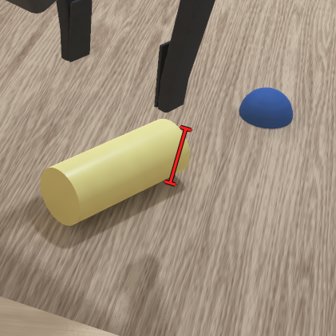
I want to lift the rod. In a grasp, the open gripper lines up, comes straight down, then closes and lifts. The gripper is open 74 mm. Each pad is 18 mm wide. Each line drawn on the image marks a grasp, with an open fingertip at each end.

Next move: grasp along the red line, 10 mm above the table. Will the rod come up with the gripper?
No
